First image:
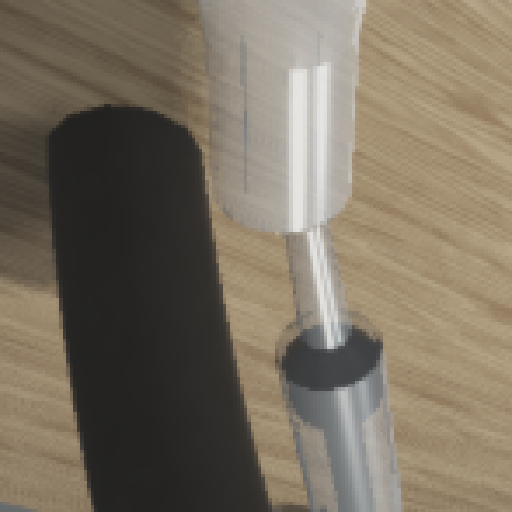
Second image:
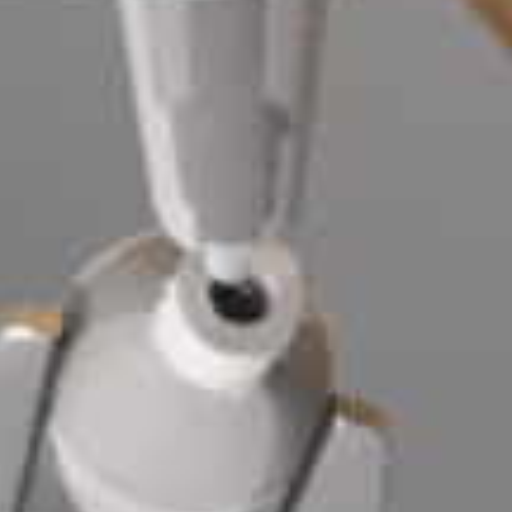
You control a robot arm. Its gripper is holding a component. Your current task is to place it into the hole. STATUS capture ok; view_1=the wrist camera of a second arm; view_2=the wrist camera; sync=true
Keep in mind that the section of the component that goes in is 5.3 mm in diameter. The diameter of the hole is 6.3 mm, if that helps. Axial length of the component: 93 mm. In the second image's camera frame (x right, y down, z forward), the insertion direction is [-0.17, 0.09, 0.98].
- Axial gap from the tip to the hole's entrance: 4.7 mm
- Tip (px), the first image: (304, 216)
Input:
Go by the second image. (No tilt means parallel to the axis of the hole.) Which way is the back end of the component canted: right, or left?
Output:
It's canted left.
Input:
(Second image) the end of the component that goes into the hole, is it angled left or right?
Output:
right
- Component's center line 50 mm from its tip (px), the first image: (355, 501)
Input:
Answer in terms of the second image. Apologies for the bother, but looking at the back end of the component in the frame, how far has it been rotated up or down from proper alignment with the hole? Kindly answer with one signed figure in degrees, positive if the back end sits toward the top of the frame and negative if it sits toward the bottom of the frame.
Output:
+2°
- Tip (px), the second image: (230, 258)
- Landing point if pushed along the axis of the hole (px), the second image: (224, 270)
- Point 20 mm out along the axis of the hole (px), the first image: (281, 335)
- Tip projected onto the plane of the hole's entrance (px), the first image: (305, 178)
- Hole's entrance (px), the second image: (243, 291)
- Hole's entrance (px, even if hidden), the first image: (281, 188)
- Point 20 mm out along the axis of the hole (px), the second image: (278, 237)
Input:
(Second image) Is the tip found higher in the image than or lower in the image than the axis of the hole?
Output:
Higher
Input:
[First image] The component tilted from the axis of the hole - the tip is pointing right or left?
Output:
Left
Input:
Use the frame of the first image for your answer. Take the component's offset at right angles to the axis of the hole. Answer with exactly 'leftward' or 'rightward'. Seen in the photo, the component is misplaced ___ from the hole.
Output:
rightward
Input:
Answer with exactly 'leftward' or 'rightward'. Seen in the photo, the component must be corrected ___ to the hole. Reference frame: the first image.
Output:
leftward
